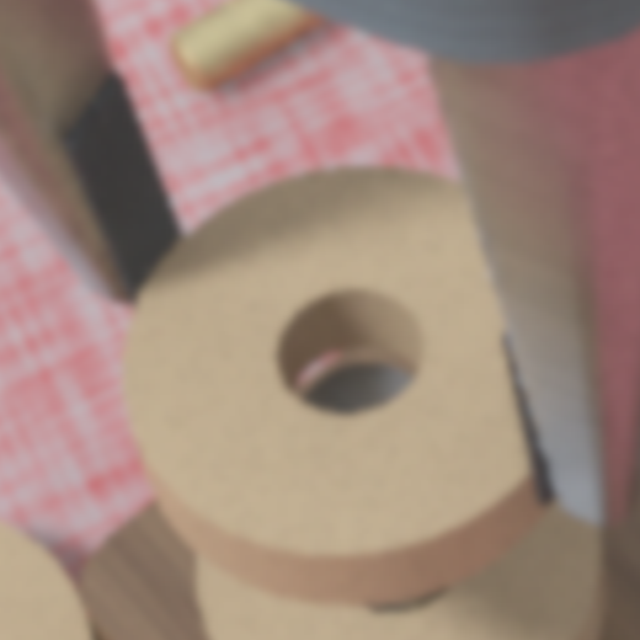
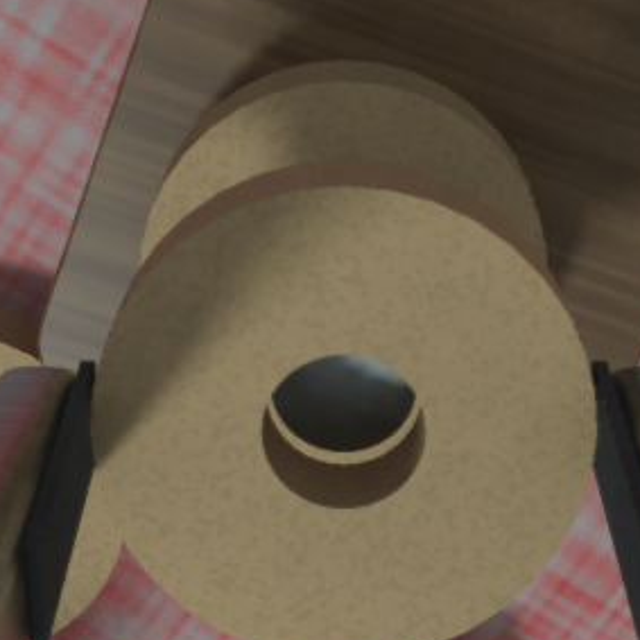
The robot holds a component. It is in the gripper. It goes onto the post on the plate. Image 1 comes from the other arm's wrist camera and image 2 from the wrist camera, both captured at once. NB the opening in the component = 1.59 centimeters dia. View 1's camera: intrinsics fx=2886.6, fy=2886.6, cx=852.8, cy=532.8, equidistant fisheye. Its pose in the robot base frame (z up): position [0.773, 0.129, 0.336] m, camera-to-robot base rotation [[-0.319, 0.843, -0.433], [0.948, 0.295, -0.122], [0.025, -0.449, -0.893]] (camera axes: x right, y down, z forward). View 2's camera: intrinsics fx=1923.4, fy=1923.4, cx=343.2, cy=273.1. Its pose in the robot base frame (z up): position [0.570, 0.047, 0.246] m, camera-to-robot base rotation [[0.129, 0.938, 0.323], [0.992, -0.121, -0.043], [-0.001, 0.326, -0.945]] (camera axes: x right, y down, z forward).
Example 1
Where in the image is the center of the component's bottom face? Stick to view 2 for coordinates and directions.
(343, 391)
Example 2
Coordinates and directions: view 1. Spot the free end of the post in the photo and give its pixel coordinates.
(362, 421)
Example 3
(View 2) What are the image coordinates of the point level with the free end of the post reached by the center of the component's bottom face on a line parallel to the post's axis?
(343, 382)
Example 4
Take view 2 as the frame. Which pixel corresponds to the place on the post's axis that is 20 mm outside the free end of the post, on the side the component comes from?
(343, 466)
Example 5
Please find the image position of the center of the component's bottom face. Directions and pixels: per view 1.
(361, 408)
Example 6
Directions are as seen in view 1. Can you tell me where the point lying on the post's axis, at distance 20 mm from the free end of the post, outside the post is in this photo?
(338, 328)
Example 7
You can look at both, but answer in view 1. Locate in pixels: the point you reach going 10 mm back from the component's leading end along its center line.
(351, 359)
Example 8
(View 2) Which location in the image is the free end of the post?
(343, 385)
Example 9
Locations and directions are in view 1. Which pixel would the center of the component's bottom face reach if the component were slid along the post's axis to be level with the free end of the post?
(364, 420)
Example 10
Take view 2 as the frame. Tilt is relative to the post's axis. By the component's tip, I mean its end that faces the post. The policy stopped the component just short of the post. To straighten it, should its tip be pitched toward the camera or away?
Its tip should be pitched toward the camera.
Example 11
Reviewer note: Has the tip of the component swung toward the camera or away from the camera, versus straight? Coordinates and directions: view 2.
The tip has swung 3° away from the camera.
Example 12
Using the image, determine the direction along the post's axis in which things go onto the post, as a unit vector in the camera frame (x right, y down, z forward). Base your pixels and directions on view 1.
[-0.02, 0.45, 0.89]
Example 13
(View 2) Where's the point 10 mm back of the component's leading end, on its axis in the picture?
(343, 426)
